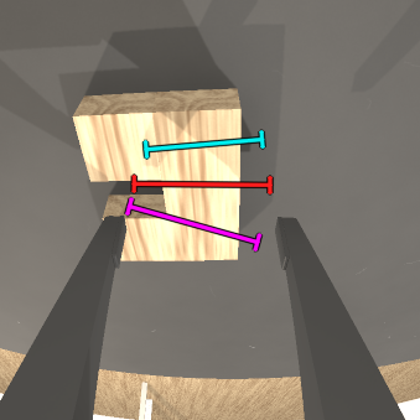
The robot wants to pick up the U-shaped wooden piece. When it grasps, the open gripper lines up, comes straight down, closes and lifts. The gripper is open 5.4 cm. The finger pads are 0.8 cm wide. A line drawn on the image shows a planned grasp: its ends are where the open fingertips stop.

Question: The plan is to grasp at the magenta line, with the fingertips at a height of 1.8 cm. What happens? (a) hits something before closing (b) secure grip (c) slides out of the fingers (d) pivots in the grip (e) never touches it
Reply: e
